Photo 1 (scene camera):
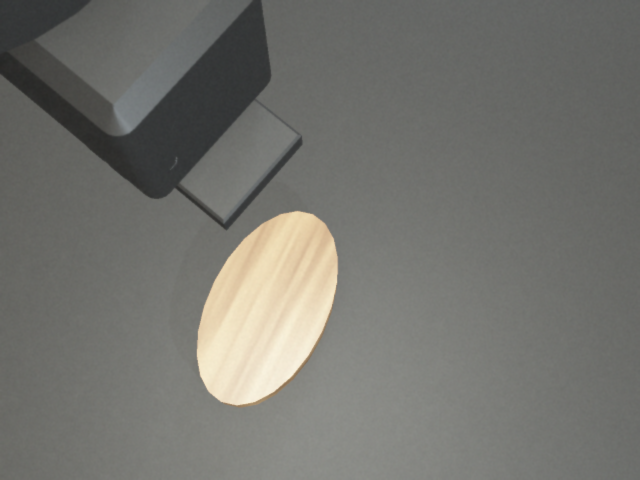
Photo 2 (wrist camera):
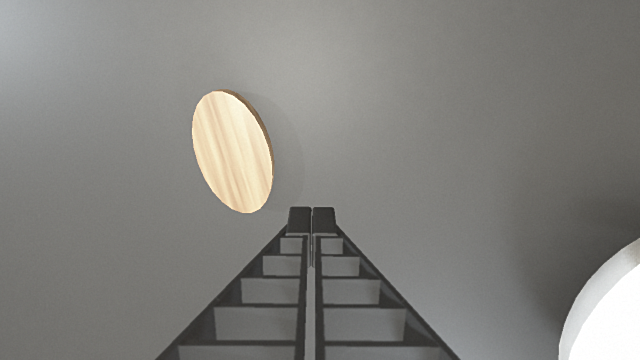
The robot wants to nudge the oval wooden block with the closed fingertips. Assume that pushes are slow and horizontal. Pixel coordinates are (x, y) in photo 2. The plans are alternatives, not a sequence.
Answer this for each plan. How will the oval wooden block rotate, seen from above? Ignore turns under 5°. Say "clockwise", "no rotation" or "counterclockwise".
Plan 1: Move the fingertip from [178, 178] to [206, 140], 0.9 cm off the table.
clockwise
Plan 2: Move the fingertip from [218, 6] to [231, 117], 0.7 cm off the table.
no rotation
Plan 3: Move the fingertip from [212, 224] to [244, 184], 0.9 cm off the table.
counterclockwise
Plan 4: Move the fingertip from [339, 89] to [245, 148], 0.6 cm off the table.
no rotation
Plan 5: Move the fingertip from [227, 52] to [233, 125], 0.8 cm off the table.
no rotation
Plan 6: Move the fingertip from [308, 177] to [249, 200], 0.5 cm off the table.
clockwise
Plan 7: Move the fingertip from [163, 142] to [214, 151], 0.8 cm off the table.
no rotation
